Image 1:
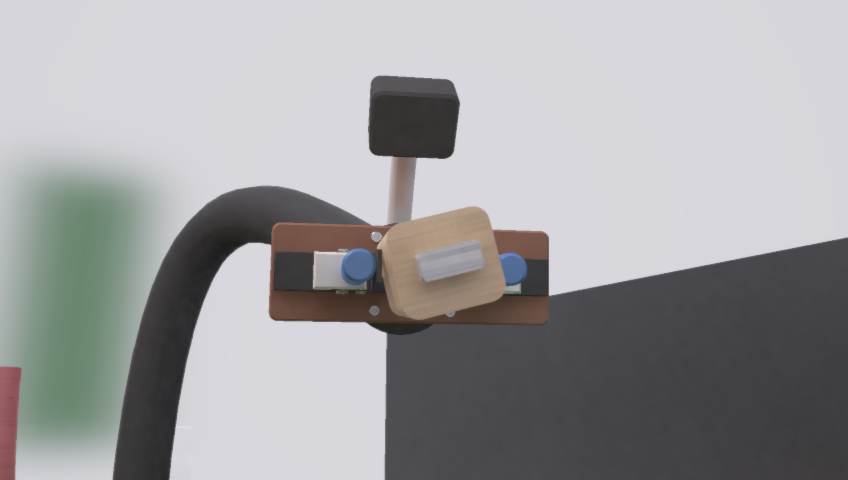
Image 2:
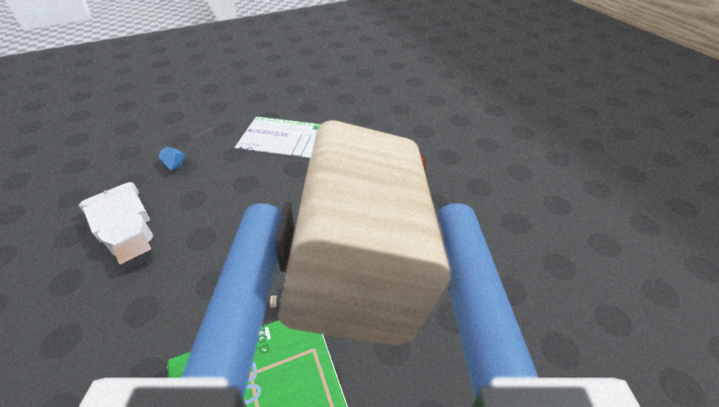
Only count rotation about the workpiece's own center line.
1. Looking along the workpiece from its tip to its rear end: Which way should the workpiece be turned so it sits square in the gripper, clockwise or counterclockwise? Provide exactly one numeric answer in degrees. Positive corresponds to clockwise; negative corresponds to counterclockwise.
15

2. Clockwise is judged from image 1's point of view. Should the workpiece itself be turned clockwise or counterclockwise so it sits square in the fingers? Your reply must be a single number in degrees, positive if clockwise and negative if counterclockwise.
15

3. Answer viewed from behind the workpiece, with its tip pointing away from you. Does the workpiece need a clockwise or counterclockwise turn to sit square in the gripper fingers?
Counterclockwise
